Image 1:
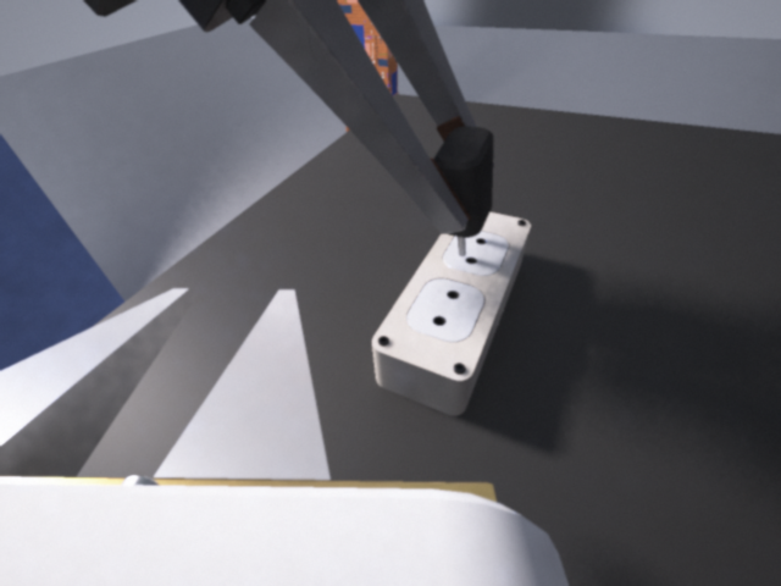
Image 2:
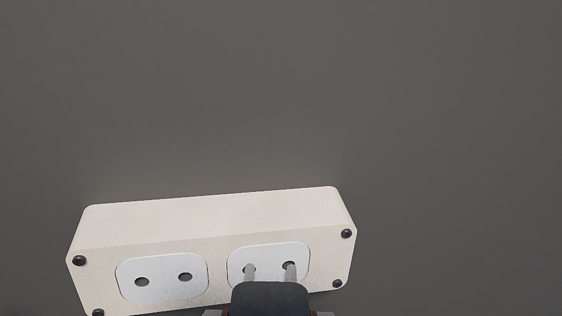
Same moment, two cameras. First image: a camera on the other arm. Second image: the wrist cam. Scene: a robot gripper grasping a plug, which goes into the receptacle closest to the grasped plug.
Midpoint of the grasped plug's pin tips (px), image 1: (468, 242)
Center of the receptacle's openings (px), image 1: (476, 250)
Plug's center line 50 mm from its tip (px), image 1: (464, 164)
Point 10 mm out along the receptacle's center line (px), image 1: (478, 235)
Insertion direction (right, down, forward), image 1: [0.04, 0.72, 0.69]
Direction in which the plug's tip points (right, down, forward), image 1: [0.19, 0.62, 0.77]
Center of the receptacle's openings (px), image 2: (269, 267)
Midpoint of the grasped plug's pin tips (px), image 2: (270, 266)
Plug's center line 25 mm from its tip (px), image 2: (269, 311)
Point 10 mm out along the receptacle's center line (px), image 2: (272, 284)
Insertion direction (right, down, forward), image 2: [-0.18, -0.54, 0.82]
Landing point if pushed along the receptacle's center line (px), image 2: (269, 259)
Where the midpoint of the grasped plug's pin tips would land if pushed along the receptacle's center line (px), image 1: (467, 248)
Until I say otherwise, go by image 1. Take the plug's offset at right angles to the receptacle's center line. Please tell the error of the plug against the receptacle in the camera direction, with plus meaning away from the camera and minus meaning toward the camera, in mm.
+1.3 mm
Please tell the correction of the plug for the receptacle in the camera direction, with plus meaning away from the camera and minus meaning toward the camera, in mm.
-1.3 mm
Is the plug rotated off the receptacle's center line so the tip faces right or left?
Right
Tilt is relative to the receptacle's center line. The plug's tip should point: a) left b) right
a
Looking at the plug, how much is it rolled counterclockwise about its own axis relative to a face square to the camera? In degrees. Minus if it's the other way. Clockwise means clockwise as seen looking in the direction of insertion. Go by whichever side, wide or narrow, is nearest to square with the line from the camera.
-20
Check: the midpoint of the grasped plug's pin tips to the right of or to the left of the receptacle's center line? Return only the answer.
Left
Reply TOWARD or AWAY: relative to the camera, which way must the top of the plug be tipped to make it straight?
AWAY
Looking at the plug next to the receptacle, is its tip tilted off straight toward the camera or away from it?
Its tip is tilted off away from the camera.
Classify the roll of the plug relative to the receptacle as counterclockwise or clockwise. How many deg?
0°
